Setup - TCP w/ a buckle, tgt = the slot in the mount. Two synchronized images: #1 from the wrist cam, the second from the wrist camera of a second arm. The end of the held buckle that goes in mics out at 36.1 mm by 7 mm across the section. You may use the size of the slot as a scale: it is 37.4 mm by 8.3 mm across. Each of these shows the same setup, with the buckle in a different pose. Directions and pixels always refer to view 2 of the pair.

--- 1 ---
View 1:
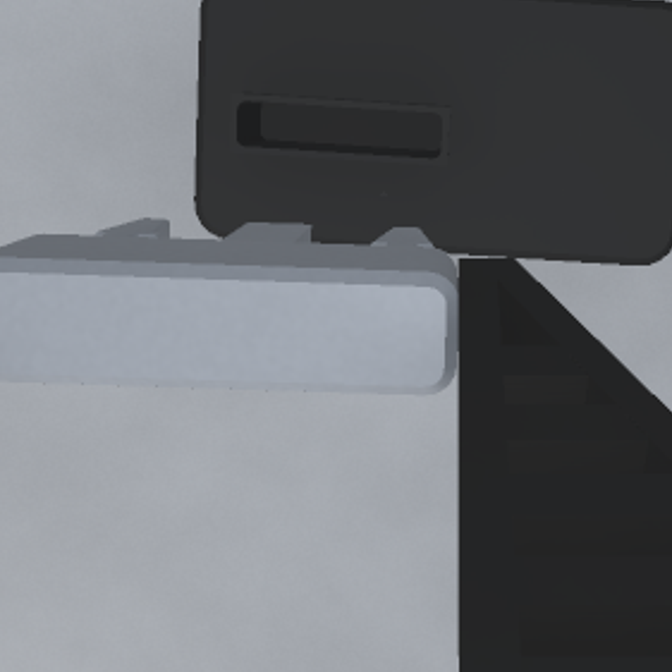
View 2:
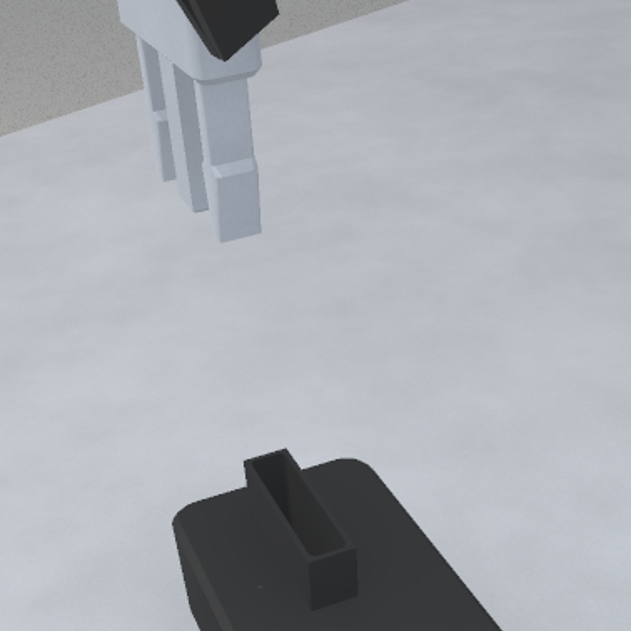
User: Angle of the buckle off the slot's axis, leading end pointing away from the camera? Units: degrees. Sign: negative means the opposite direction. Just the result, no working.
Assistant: 0
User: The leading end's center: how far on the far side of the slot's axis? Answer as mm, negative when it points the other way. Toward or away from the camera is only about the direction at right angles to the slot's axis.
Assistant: -4.5
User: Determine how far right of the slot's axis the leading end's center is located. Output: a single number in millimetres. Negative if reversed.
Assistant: -10.2
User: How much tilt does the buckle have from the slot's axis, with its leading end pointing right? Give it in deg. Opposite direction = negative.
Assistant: -1

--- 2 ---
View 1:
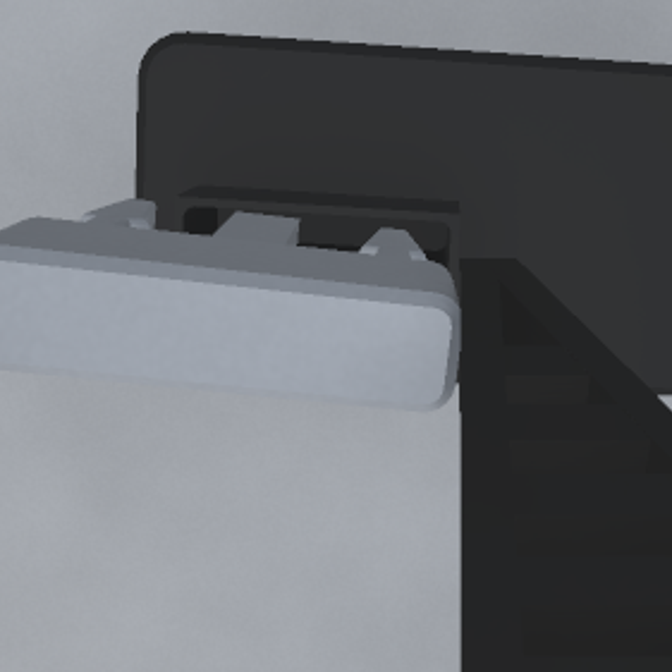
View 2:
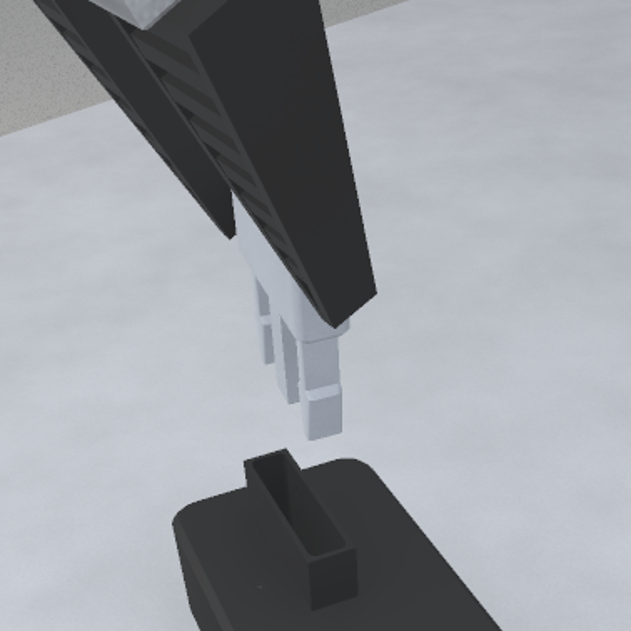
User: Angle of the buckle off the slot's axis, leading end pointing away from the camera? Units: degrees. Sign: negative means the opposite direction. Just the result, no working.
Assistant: 3
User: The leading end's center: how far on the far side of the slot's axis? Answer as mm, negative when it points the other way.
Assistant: 4.3
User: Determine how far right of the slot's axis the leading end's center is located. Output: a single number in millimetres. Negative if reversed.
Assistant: 2.7
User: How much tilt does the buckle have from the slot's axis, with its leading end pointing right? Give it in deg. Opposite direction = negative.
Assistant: 0

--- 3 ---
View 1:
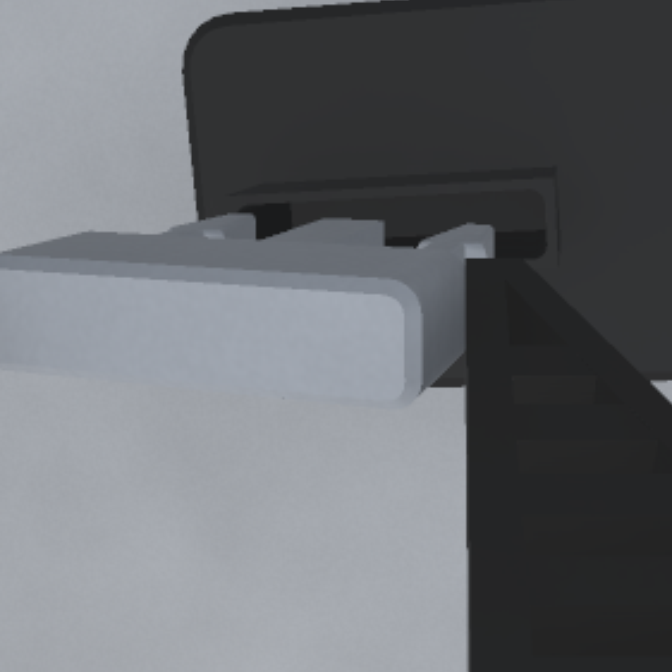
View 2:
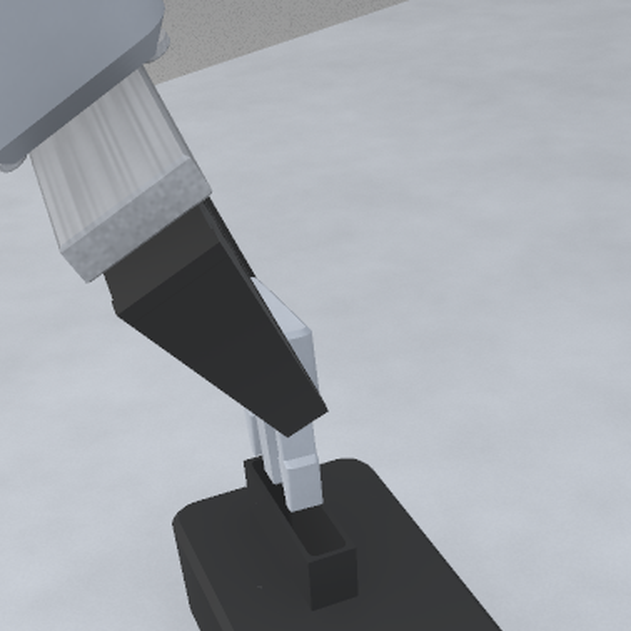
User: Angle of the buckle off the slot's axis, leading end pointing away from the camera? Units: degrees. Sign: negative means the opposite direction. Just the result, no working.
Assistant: -9
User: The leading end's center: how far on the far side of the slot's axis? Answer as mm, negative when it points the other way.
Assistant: 2.4
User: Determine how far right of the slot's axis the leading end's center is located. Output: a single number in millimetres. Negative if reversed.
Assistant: -1.8
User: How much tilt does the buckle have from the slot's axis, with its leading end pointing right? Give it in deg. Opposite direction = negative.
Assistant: 3

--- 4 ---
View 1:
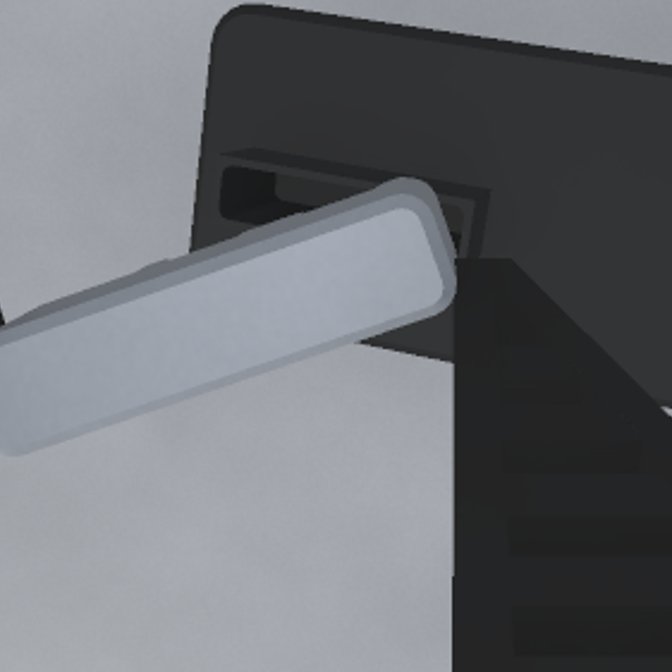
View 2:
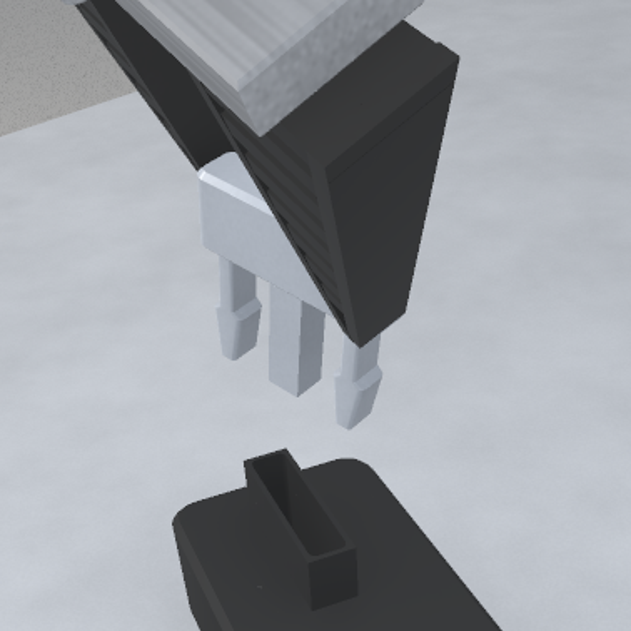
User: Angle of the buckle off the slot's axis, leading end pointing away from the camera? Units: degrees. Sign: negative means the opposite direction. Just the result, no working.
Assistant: 10
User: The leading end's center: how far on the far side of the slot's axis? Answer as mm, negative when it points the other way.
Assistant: -3.3
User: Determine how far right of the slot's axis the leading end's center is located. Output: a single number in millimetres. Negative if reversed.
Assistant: 1.9
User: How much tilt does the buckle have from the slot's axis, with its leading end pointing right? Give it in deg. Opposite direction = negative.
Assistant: -6

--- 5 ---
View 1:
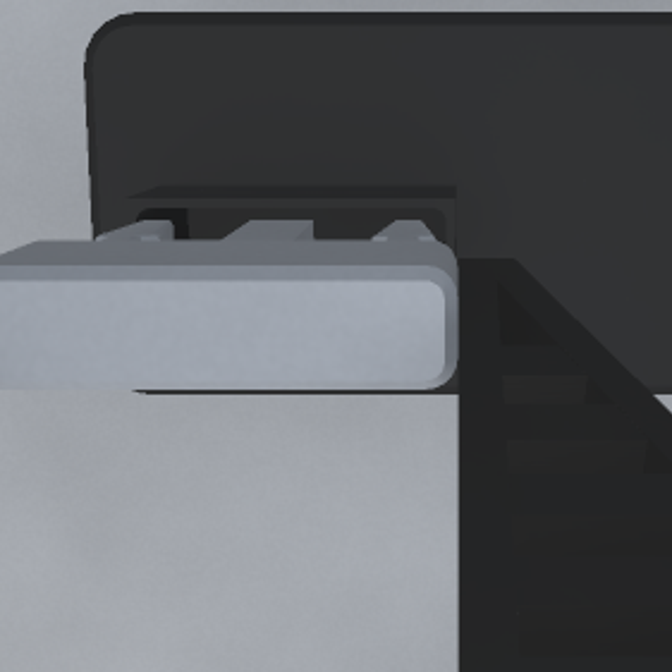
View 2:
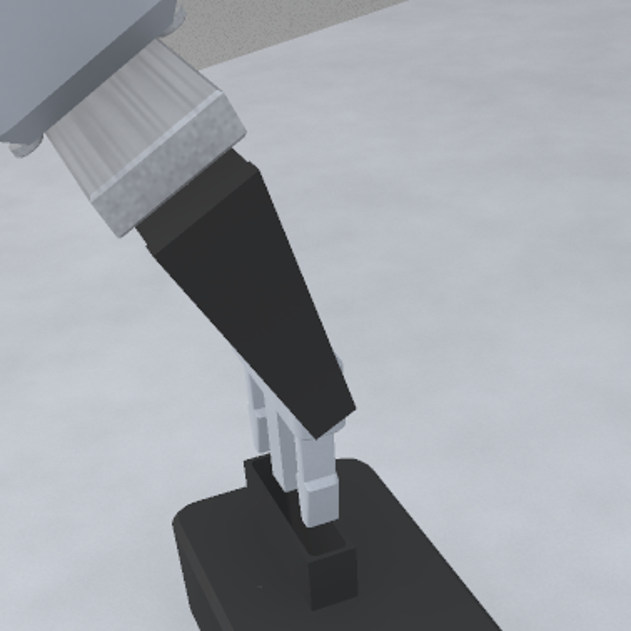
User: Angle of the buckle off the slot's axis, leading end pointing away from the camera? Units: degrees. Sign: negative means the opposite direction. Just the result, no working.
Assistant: 0
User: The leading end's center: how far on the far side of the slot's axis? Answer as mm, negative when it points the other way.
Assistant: 0.0
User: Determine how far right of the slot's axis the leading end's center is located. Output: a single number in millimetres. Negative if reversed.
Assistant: 0.0
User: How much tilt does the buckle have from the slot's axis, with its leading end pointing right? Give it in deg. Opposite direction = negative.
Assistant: 0

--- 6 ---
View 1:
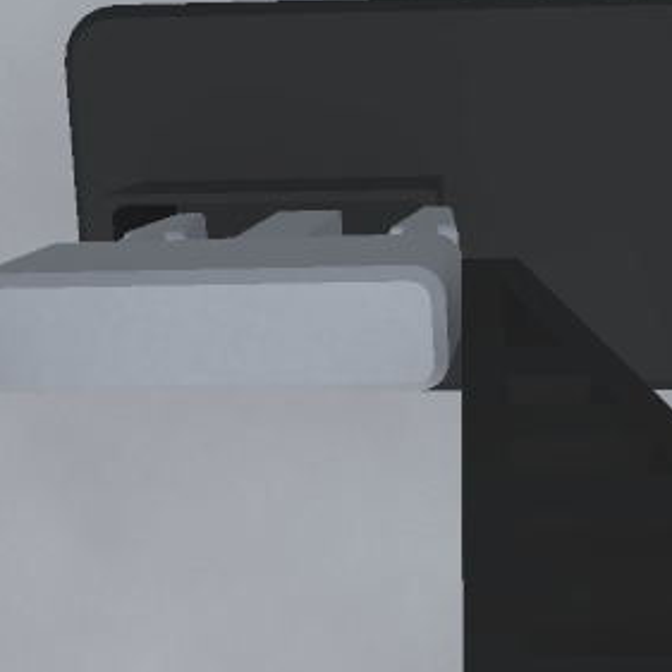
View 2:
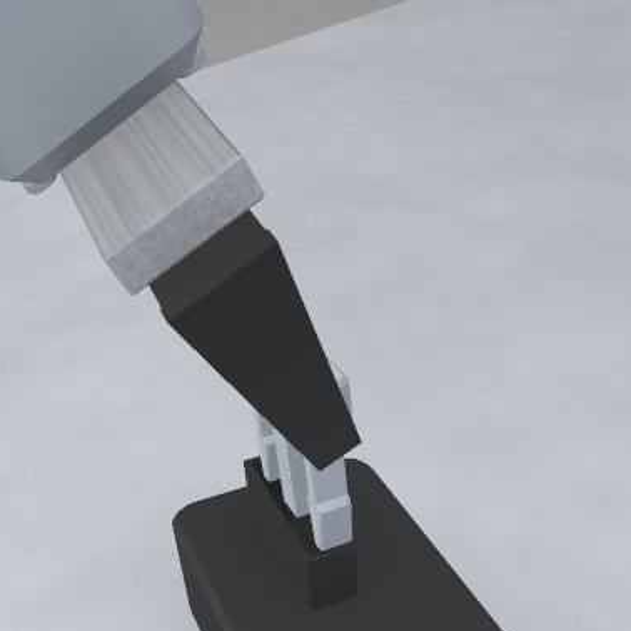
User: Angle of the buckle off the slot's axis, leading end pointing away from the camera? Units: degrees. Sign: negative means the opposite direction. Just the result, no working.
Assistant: -3
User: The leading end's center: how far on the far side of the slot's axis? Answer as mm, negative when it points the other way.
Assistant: -5.5
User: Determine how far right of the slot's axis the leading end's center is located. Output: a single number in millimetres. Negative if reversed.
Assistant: 2.0
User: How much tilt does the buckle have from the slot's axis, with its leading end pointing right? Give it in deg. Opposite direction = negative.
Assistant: 2
